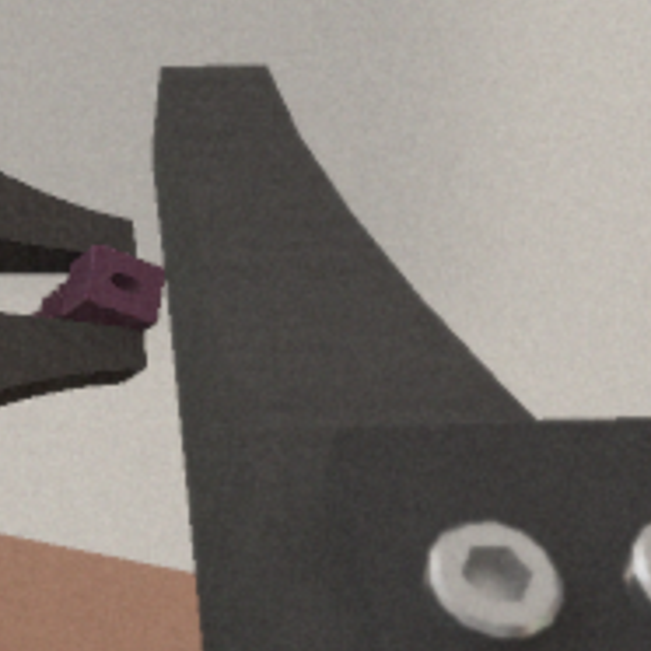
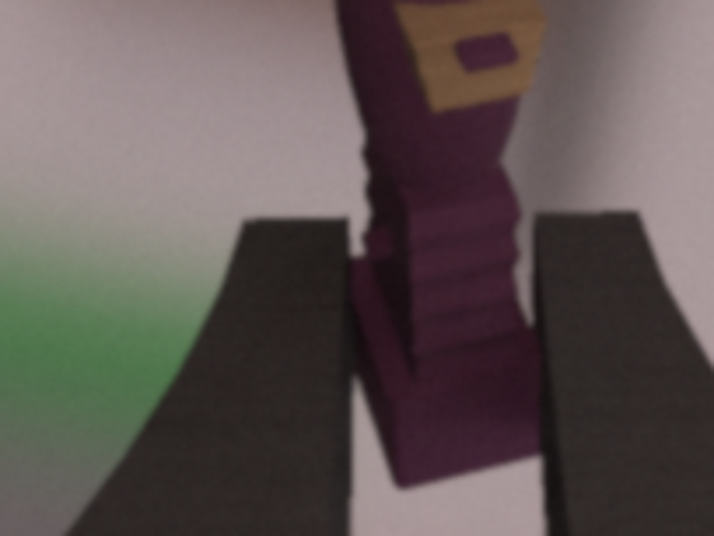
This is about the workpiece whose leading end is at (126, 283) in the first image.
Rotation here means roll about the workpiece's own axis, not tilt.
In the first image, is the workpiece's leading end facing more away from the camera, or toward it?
toward
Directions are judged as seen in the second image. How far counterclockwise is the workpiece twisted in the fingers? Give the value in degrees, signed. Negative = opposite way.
16
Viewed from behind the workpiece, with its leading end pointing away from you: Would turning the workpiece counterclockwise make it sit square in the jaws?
no
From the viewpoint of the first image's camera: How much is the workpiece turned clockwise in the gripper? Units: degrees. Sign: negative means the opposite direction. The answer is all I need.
16
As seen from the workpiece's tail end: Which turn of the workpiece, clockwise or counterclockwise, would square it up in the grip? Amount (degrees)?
clockwise, 16°
